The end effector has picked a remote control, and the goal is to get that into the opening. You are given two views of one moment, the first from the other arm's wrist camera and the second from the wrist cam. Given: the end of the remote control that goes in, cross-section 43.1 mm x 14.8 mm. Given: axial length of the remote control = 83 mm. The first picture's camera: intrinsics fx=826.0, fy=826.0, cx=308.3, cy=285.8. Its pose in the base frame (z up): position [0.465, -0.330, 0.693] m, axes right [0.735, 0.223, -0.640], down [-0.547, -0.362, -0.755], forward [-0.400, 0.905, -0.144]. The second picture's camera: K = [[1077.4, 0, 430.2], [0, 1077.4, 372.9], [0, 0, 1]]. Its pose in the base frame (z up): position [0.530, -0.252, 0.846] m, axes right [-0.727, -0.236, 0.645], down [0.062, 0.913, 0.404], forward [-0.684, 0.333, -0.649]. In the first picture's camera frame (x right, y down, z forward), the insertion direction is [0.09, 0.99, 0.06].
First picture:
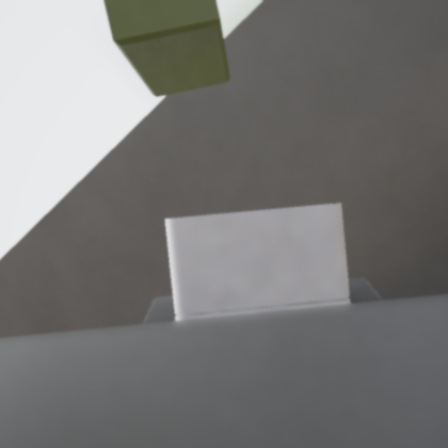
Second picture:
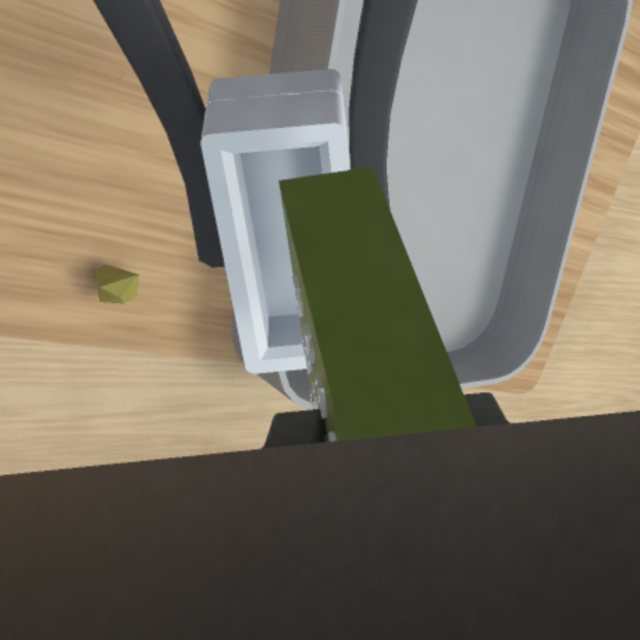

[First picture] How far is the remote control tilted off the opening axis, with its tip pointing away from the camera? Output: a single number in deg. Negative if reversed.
0
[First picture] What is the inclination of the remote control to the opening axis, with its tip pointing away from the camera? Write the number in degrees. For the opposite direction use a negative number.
0
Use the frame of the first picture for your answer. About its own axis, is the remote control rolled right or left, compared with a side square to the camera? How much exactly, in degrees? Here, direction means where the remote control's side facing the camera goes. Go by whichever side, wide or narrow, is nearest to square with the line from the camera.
2° left
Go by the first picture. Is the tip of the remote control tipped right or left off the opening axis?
right
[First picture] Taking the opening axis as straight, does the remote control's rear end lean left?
yes
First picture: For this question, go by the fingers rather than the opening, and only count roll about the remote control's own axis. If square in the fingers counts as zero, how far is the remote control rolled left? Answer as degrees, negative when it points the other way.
0
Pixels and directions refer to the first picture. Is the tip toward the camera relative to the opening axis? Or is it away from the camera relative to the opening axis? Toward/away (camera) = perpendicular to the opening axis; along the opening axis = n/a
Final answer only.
toward
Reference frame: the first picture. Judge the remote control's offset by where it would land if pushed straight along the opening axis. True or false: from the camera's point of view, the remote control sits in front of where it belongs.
True
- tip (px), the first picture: [182, 67]
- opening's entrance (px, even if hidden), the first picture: [254, 216]
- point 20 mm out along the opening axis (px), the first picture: [243, 101]
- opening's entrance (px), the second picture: [291, 258]
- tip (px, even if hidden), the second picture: [339, 286]
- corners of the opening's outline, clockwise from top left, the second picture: [232, 158], [319, 150], [343, 345], [267, 352]
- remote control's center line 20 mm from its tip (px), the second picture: [359, 356]
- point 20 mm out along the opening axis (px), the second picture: [291, 319]
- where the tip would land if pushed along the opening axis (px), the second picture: [335, 212]
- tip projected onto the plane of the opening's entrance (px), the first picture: [197, 220]
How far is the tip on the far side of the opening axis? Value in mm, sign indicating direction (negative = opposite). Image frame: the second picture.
-9.9
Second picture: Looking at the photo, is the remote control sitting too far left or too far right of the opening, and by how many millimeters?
Too far right, 8.3 mm
